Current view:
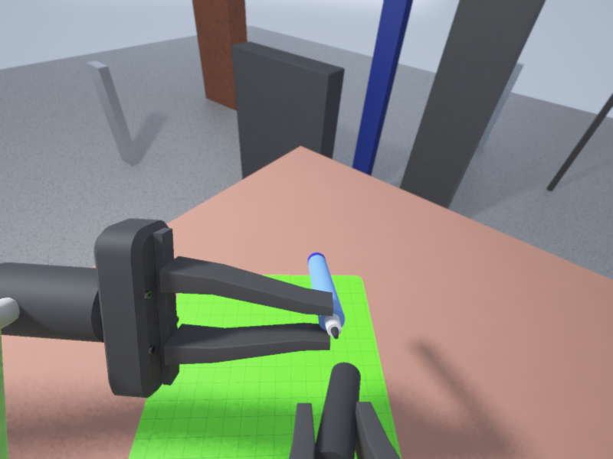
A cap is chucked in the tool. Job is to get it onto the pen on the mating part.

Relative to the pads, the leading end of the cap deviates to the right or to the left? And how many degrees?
15.8° right
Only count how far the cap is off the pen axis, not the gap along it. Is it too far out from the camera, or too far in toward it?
Too far out from the camera, 3.4 mm.
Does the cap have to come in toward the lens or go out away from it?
in
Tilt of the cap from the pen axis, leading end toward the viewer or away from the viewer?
away
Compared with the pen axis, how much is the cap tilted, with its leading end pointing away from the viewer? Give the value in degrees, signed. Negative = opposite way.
+5.4
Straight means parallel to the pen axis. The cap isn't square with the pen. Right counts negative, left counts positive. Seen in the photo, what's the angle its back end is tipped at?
14.9°
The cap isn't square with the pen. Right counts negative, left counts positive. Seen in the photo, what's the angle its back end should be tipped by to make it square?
-14.9°
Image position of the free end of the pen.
[336, 337]
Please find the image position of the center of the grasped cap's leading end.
[345, 374]
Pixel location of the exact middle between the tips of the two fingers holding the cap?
[333, 423]
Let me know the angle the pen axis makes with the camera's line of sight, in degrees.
34.2
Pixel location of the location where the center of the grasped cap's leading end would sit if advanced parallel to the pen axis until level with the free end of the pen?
[337, 342]
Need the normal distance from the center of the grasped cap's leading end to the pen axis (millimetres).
3.4
